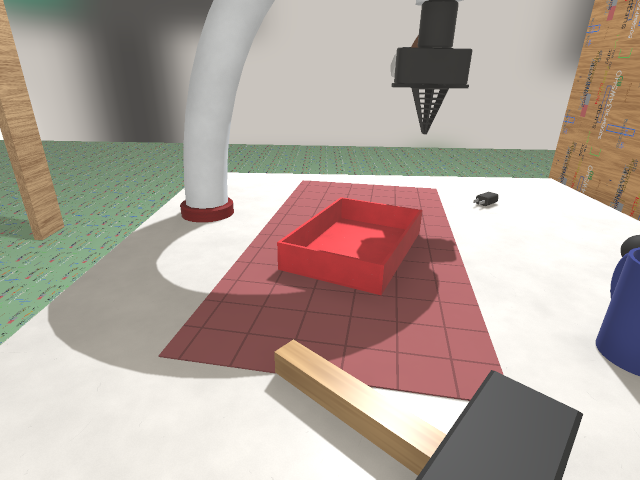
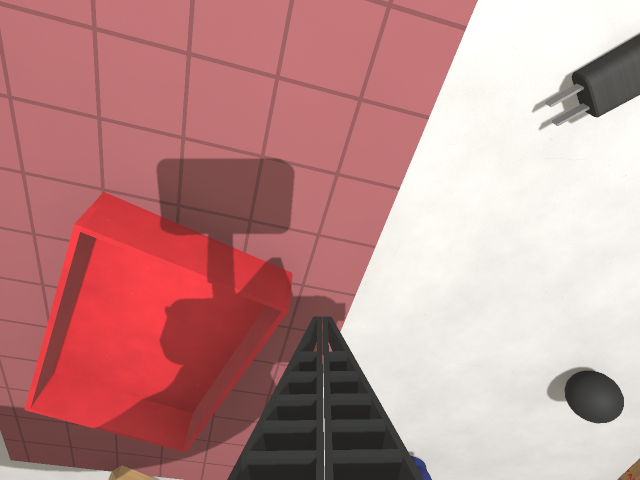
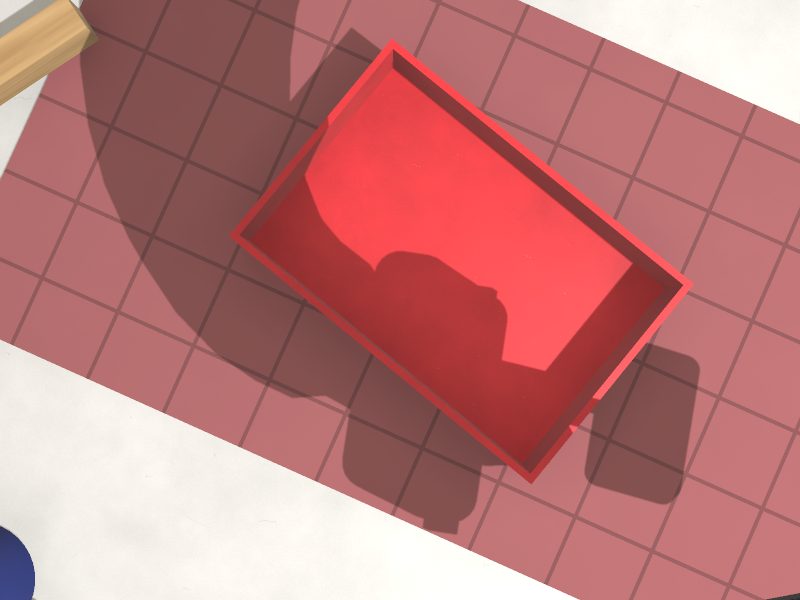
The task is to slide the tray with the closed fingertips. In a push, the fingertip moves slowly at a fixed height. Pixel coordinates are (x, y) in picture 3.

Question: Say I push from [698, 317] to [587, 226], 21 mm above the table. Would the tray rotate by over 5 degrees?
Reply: Yes
